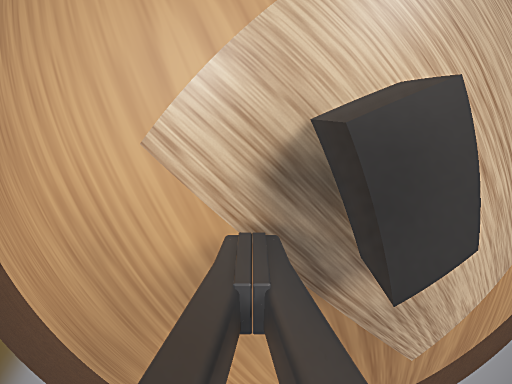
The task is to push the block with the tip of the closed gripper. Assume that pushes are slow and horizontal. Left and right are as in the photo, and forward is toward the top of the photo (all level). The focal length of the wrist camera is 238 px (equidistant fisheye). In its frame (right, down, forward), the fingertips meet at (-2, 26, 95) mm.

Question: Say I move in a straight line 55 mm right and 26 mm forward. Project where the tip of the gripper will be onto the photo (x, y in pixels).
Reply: (385, 196)

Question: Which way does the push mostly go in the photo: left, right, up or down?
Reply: right

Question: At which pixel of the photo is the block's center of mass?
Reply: (408, 187)

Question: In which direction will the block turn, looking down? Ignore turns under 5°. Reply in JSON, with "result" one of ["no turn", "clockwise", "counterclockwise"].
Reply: {"result": "no turn"}
